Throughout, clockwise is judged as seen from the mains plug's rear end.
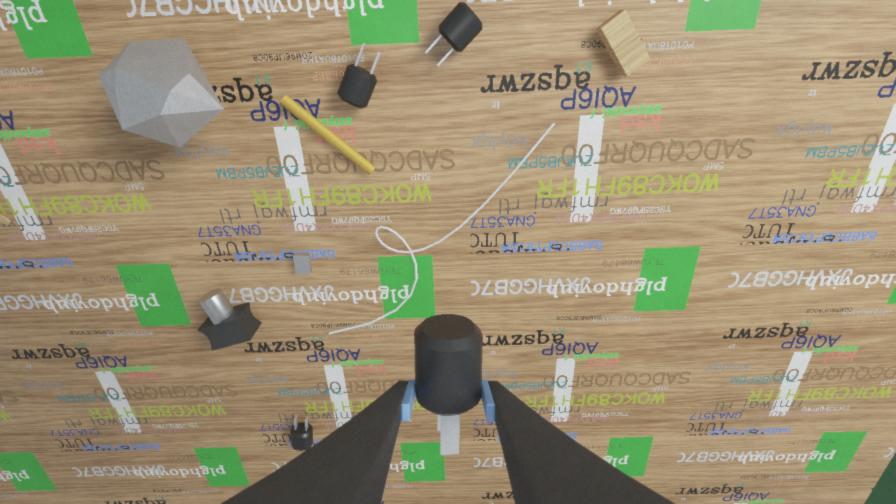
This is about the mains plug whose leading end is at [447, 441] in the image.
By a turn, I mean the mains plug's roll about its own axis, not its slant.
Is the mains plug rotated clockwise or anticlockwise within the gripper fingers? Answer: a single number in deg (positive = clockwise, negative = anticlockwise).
-6
